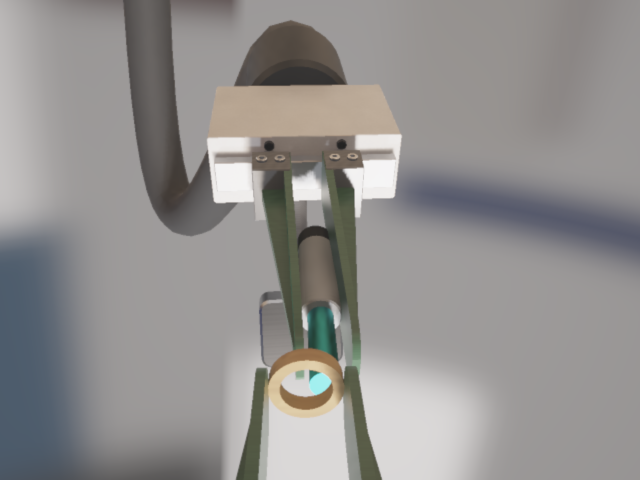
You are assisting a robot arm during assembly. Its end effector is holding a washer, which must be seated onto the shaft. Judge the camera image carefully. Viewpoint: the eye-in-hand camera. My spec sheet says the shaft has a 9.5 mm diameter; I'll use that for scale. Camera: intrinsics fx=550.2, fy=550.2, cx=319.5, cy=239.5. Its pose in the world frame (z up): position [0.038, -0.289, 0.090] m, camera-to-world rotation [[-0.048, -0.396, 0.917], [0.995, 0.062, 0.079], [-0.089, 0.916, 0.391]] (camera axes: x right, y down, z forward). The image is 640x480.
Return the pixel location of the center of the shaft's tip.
[325, 384]

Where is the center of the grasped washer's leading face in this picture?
[306, 376]

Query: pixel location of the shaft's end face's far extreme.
[325, 396]

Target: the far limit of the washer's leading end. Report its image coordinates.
[307, 404]

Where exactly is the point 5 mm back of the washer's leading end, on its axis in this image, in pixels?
[306, 389]

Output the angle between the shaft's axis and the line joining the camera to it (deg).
43

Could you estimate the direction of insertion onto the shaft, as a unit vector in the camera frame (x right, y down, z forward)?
[-0.04, -0.48, 0.88]

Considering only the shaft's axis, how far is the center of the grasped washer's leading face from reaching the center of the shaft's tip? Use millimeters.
6.5 mm

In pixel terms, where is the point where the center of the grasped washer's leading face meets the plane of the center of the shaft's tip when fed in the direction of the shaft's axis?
[305, 361]

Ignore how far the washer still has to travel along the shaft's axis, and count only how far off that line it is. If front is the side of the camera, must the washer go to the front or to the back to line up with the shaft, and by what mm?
To the back, 9.5 mm.

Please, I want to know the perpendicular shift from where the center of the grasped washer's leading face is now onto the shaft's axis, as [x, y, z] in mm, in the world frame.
[0.8, 6.5, 8.7]

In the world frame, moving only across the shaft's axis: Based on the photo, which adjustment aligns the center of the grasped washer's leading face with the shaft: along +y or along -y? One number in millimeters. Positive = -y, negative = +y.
-6.5

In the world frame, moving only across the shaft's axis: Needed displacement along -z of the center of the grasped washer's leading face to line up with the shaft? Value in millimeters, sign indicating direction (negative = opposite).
-8.7

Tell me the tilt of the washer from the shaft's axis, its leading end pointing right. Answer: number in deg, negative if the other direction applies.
0

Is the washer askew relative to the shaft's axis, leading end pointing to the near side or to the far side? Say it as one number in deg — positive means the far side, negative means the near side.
0

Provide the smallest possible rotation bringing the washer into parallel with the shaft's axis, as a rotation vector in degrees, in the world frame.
[0, 0, 0]
